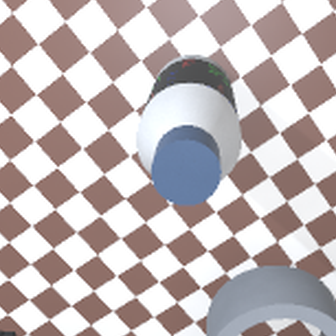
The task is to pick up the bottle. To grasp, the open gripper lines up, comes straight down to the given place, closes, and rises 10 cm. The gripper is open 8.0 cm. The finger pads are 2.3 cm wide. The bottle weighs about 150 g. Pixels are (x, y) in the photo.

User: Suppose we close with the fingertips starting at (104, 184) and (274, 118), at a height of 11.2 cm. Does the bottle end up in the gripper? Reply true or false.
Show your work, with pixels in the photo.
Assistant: Way in: clear.
The fingers overlap it by 2.2 cm from their tips.
Width at the pads: 2.7 cm
Once gripped, the pads press on it head-on.
Weight: about 150 g
Center of mass: (190, 120), 0.1 cm horizontally from the middle of where it's gripped
The pads can hold that.
Answer: true
